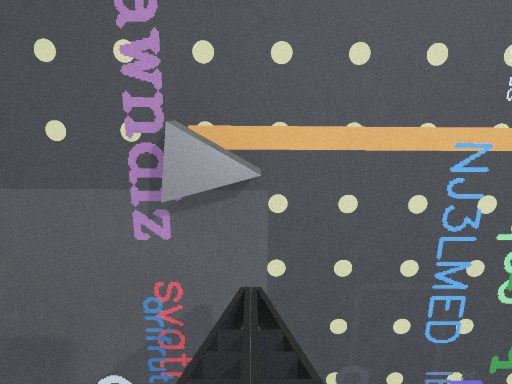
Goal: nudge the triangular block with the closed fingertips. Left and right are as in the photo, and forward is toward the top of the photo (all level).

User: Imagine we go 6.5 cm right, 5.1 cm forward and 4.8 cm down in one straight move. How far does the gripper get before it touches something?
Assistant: About 6.5 cm
